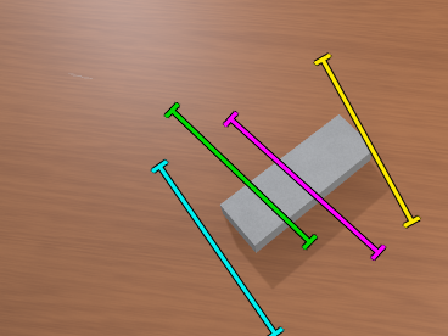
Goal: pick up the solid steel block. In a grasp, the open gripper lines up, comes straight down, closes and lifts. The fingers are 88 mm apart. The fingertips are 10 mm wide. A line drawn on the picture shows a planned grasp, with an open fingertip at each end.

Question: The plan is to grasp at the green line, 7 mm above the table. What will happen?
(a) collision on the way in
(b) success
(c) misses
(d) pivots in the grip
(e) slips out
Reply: b
